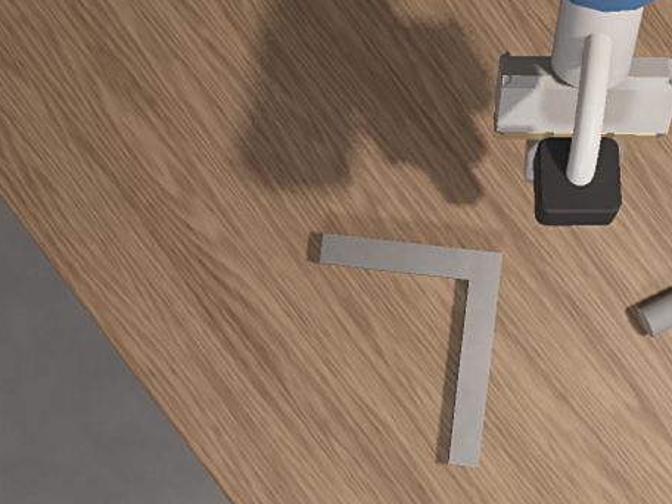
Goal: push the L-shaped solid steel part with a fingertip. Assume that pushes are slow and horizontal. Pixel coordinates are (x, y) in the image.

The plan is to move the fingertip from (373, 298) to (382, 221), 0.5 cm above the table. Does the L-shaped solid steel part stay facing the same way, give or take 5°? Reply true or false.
false
